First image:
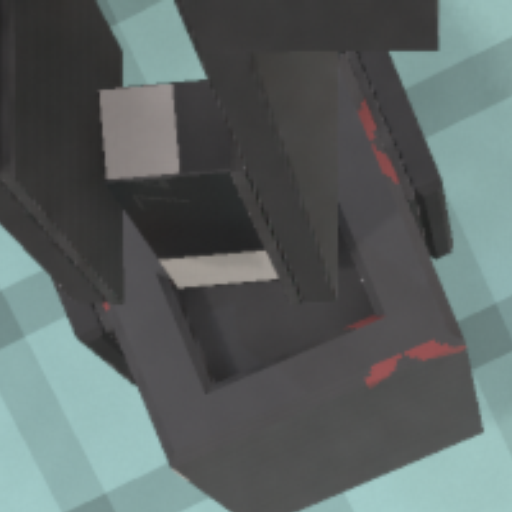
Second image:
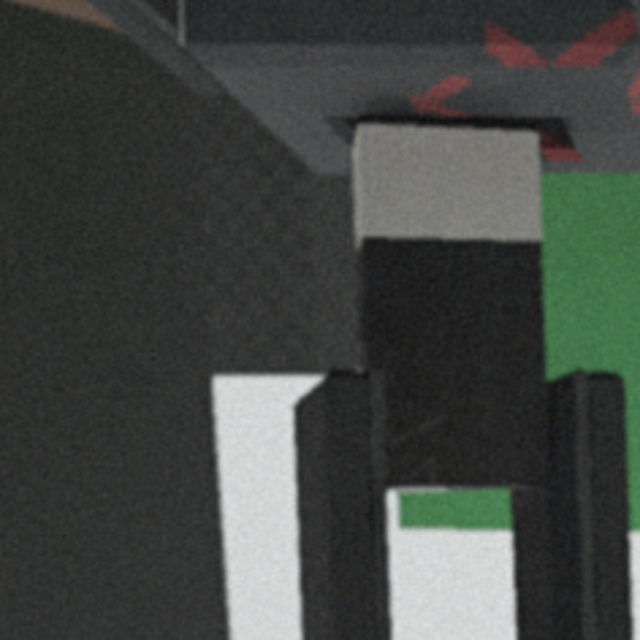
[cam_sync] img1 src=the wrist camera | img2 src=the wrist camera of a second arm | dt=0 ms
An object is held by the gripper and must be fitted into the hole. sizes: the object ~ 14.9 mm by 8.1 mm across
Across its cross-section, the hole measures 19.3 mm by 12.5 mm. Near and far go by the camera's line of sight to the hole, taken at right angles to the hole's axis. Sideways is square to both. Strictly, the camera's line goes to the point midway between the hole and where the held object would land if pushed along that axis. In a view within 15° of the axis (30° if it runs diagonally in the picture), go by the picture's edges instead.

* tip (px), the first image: (245, 246)
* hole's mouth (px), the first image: (270, 294)
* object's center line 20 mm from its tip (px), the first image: (210, 175)
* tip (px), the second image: (444, 130)
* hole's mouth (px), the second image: (460, 140)
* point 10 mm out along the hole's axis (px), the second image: (460, 251)
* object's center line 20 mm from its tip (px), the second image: (452, 362)
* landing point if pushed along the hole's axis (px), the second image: (444, 122)
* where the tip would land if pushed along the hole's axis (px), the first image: (247, 248)

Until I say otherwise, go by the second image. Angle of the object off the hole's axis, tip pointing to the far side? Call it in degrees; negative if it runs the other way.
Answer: -1

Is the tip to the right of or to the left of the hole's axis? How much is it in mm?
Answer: 1.5 mm left

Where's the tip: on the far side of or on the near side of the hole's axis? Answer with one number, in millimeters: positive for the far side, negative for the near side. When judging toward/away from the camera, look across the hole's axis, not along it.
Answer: -5.3

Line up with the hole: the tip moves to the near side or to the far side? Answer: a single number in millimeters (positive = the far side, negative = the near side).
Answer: 5.3

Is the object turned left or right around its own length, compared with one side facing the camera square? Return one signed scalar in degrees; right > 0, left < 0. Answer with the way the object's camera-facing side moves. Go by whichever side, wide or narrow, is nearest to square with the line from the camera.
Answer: 7

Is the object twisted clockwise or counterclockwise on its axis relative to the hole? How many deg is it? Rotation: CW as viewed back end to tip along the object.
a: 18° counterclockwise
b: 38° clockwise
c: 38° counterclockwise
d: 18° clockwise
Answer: d

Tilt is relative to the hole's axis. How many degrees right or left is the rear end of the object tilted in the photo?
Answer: 2° right.

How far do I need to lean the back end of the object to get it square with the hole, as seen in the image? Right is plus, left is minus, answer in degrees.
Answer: -2°

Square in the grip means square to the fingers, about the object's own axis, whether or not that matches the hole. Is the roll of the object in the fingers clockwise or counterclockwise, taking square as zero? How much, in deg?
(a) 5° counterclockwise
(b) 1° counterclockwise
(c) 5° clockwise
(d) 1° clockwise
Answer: a
